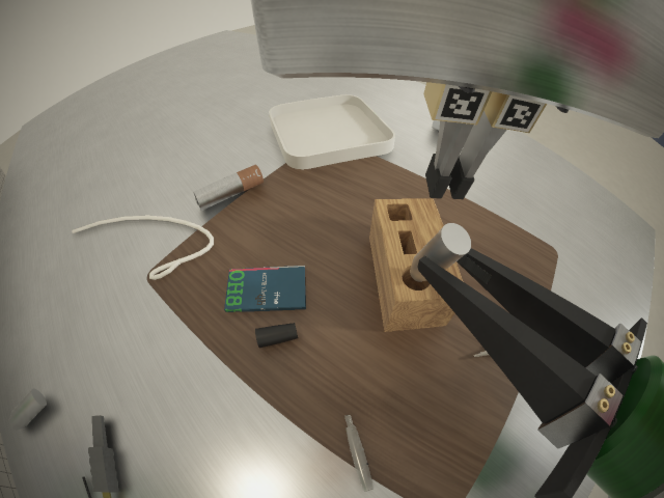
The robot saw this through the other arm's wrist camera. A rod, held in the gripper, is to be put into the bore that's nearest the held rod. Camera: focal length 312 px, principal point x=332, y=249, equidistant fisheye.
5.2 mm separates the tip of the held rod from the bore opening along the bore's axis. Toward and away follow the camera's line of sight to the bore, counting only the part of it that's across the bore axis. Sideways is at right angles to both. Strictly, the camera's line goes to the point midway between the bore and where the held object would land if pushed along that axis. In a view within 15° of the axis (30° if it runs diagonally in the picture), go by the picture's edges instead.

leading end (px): x=418, y=272
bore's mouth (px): x=416, y=277
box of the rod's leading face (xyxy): [409, 264, 426, 281]
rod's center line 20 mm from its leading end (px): x=433, y=259
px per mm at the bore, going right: 1.6
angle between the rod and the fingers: 67.9°
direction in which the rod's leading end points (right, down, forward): [-0.20, 0.44, 0.88]
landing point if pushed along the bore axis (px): x=416, y=277
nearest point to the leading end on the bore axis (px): x=418, y=273
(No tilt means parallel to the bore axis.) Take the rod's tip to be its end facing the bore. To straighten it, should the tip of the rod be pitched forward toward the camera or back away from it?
The tip should be pitched forward toward the camera.
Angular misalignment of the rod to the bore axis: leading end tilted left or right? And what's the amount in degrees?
15.1° left
